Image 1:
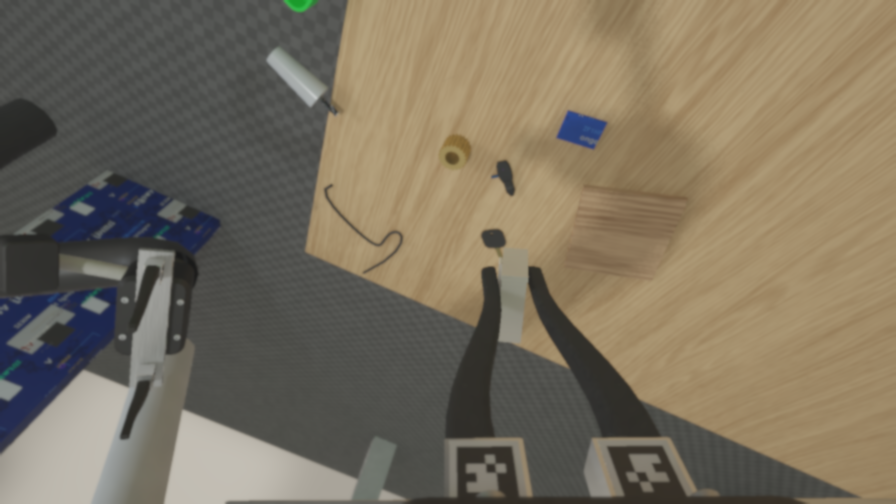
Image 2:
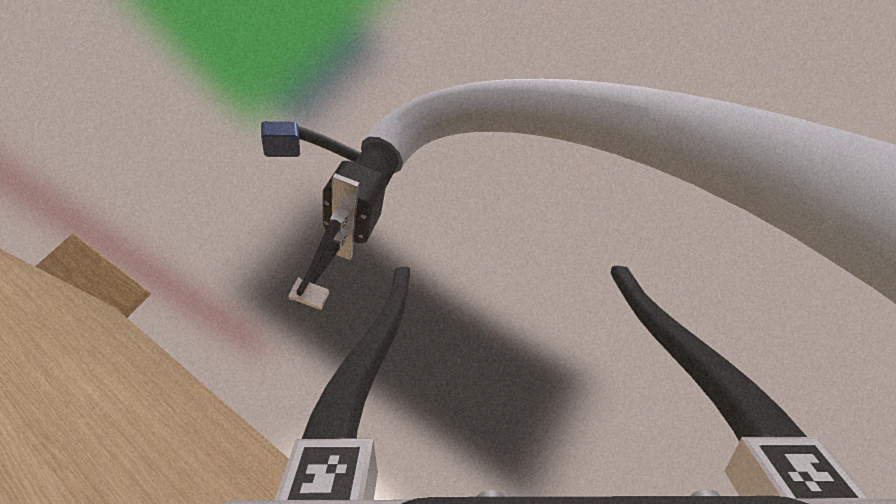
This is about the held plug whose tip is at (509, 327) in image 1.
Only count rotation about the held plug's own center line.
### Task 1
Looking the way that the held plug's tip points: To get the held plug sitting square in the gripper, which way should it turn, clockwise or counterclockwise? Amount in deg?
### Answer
Counterclockwise, 9°
